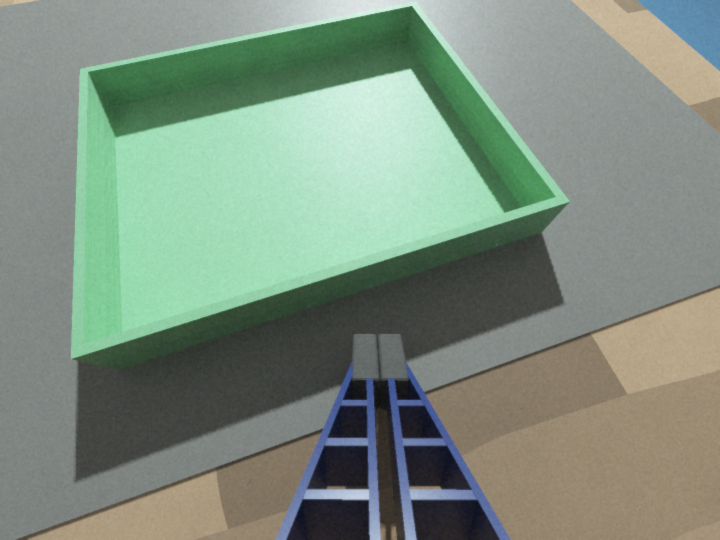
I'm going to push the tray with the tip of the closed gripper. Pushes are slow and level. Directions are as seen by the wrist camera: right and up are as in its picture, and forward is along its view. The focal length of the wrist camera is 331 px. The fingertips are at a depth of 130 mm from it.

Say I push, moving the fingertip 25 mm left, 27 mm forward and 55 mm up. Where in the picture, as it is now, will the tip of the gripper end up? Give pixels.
[321, 217]

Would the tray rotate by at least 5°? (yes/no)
no

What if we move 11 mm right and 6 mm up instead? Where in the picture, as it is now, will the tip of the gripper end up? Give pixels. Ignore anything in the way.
[406, 333]
